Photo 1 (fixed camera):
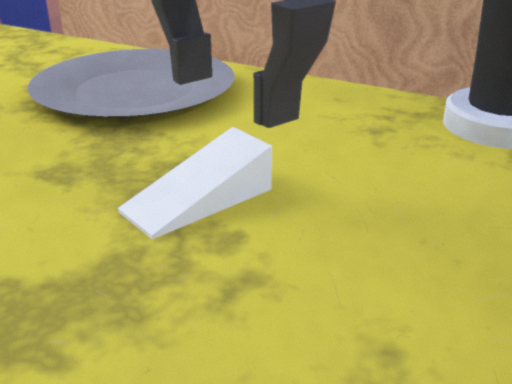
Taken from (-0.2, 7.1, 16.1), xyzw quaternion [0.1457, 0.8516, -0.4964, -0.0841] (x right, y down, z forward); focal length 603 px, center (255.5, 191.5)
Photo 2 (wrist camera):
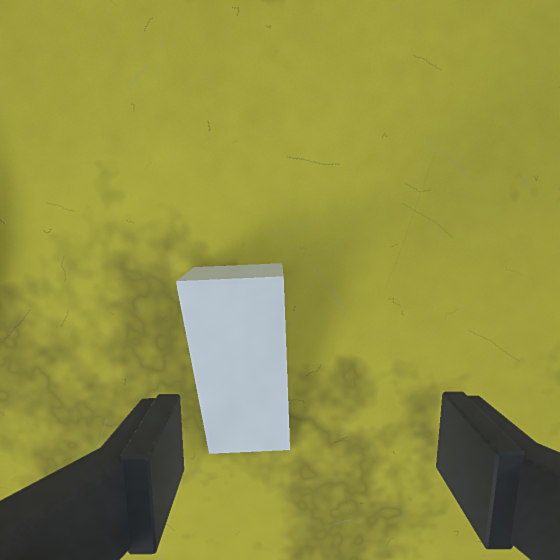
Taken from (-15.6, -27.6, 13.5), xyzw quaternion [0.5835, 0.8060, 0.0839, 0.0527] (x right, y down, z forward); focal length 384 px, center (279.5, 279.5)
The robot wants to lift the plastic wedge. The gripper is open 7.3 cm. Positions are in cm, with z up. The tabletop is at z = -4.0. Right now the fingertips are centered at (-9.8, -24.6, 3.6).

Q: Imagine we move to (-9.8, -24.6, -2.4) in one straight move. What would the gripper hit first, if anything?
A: The plastic wedge
